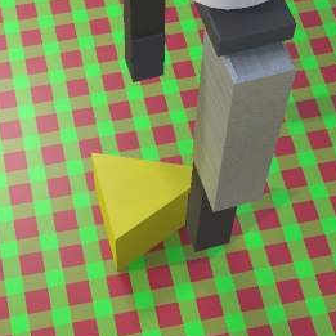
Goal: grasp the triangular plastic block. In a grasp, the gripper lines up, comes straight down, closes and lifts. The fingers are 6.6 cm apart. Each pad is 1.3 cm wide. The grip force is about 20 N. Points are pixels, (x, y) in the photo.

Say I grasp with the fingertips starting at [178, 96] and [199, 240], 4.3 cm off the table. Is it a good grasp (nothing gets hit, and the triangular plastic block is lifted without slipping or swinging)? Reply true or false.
false
